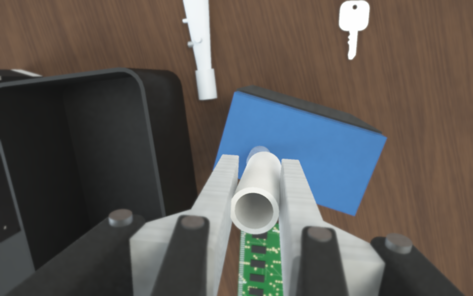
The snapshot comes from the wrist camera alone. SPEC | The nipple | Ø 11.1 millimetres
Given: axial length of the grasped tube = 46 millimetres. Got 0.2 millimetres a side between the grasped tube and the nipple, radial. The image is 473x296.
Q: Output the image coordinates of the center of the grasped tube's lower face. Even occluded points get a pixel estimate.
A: (264, 168)

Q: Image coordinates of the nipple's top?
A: (257, 164)

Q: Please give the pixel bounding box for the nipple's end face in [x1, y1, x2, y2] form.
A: [248, 155, 266, 173]

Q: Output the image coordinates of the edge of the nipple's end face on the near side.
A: (259, 155)

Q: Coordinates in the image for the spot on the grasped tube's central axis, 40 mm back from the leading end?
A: (255, 203)

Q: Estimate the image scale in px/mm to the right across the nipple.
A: 2.2

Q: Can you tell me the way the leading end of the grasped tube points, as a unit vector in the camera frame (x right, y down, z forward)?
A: [0.15, -0.21, 0.97]

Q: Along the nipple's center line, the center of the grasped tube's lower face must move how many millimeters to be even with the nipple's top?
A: 8 mm

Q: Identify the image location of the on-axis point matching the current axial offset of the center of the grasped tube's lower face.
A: (255, 169)

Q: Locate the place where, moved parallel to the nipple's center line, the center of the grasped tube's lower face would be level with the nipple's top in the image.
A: (265, 163)

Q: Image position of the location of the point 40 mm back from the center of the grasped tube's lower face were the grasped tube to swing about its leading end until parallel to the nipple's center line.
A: (255, 203)

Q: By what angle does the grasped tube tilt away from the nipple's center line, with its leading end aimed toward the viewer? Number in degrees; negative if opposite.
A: 0

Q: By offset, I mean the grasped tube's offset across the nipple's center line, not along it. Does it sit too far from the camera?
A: No.

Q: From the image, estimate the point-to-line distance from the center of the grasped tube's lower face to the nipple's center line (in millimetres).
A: 4 mm
